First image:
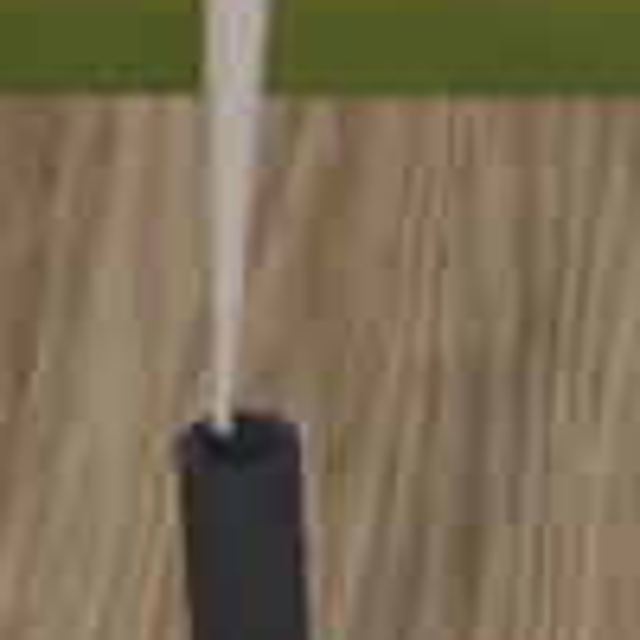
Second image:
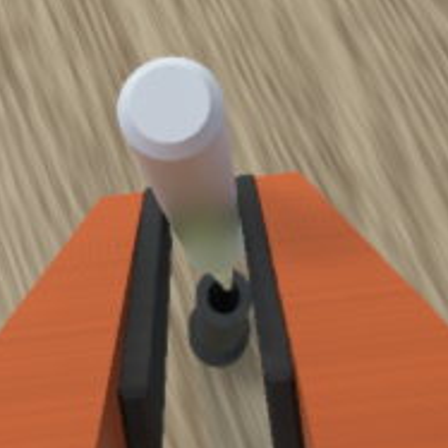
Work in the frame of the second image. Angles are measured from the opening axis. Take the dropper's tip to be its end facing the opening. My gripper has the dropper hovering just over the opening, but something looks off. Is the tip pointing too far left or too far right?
Too far right.

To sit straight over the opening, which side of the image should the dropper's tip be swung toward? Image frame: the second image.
Left

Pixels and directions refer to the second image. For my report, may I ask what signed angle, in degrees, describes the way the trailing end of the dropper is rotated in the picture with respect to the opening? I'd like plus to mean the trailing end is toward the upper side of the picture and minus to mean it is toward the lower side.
-2.2°

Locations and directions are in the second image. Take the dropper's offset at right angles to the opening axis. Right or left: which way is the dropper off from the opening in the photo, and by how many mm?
Right, 0.7 mm

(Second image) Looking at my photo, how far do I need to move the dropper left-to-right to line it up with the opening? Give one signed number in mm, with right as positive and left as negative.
-0.7 mm

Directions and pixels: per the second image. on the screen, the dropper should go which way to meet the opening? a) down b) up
a

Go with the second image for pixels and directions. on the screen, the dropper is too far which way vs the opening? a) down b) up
b
